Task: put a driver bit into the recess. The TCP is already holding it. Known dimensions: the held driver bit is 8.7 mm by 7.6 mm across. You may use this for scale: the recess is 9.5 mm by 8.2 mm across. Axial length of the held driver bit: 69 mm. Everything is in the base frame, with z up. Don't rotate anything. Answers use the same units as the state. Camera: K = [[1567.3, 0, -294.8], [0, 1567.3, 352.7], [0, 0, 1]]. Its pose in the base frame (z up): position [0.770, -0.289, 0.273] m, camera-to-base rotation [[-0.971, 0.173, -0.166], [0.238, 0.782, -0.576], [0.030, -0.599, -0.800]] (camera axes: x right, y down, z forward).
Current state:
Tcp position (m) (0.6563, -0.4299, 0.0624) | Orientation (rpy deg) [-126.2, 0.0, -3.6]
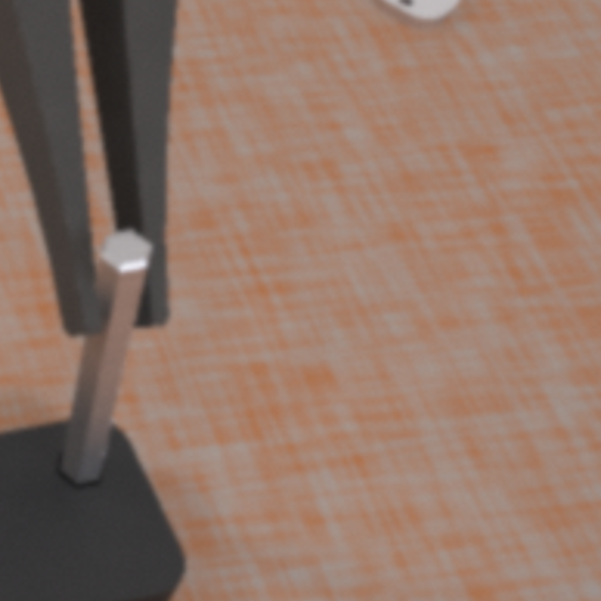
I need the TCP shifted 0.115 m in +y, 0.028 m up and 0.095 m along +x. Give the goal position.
(0.7513, -0.3149, 0.0904)
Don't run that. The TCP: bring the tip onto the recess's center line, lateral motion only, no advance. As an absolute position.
(0.6564, -0.4300, 0.0624)
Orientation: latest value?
[-126.2, 0.0, -3.6]
